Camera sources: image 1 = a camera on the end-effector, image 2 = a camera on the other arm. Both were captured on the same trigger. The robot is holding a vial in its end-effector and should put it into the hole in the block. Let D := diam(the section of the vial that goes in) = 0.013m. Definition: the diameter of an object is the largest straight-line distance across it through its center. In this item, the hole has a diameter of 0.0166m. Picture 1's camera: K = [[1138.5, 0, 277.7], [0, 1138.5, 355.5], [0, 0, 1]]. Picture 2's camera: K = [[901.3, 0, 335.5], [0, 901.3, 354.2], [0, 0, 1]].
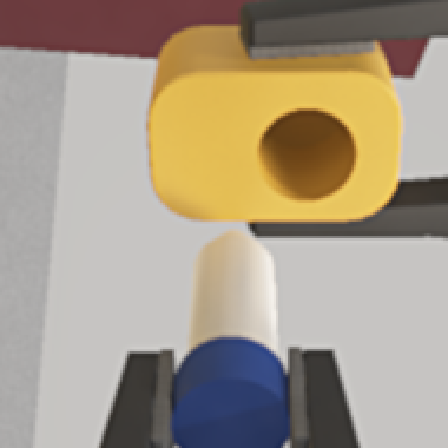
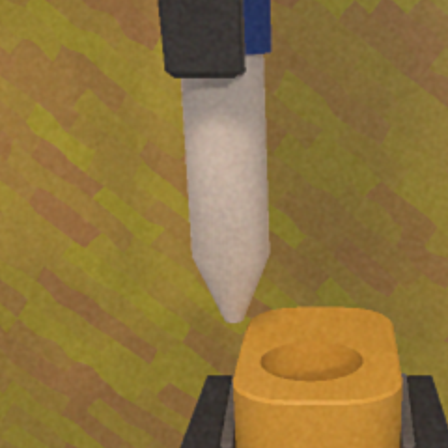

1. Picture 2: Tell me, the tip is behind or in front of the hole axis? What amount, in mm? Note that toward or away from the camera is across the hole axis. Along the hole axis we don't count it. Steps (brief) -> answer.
Picture 2: tip at [234, 319], hole at [311, 360]
Picture 1: tip at [233, 237], hole at [306, 156]
Let g be the gap along the axis, d the offset away from picture 2's camera, and s the offset to the right in picture 2
s ≈ -12.7 mm
In picture 2 it looks 7.2 mm out along the axis: 0.92 g + 0.39 d + 0.02 s = 7.2
In picture 1 it looks -14.0 mm across the axis (right is positive): -1.0 d + 0.05 s = -14.0
Solving: g = 2.4 mm, d = 13.4 mm
Answer: 13.4 mm behind
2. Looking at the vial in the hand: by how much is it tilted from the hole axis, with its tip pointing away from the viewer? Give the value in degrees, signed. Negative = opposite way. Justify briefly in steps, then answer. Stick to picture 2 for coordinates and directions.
If it were straight, the vial would be seen about 70° from end-on
It's seen about 70° from end-on
Its tail end leans 70 - 70 = 0°
Answer: 0
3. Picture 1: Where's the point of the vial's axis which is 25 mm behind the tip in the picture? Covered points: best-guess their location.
[232, 313]
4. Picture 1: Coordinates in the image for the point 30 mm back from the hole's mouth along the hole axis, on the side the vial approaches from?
[316, 238]
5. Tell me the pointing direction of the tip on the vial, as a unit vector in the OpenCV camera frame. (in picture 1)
[-0.03, -0.54, 0.84]
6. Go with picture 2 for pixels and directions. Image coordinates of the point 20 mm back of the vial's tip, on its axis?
[228, 205]
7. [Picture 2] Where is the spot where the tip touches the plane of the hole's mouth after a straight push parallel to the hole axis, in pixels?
[234, 333]
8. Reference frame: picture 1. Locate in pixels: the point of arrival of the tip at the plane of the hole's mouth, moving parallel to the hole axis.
[233, 231]
